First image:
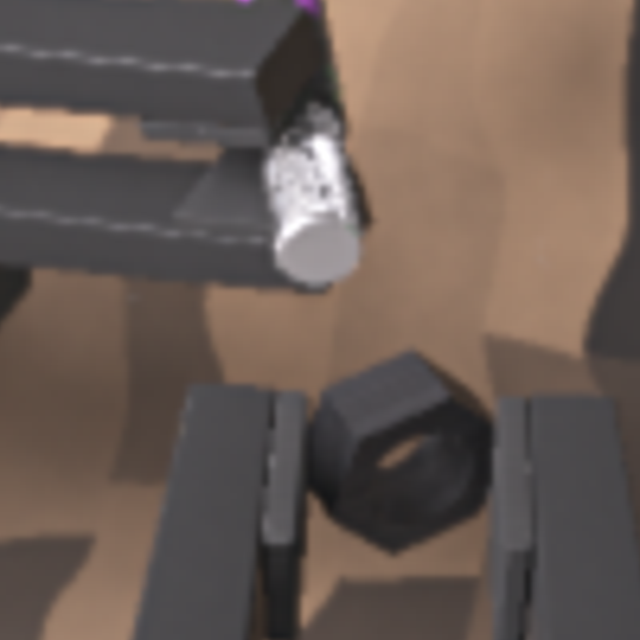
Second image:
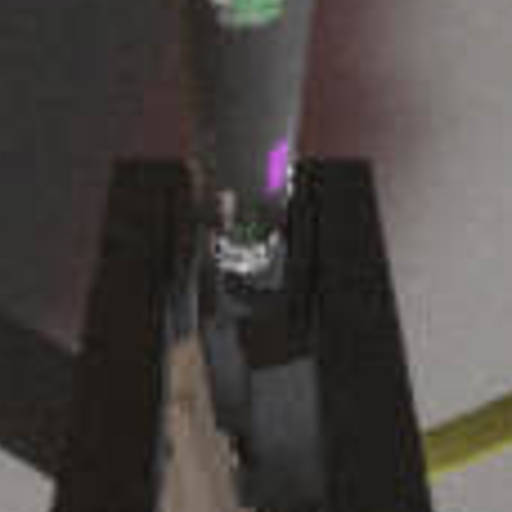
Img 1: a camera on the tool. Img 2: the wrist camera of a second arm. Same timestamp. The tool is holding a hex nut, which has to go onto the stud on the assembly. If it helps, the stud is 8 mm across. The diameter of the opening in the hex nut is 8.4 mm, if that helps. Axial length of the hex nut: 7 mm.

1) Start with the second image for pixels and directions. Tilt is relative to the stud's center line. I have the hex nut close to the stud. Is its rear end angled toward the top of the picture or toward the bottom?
Top
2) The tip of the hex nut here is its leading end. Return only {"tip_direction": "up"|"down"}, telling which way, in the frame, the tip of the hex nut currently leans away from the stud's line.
{"tip_direction": "down"}
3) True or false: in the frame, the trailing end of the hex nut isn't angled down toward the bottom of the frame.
True
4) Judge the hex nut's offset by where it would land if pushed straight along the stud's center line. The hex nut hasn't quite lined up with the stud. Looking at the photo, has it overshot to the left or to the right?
It has overshot to the right.
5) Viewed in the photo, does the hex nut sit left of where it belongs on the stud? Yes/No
No
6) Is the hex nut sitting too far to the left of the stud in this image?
No
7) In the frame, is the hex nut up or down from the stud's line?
It's up from the line in the frame.
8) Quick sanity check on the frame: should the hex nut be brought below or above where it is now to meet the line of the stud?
Below
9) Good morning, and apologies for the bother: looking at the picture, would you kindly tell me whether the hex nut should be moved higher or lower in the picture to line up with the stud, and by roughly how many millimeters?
Lower, by 3 mm
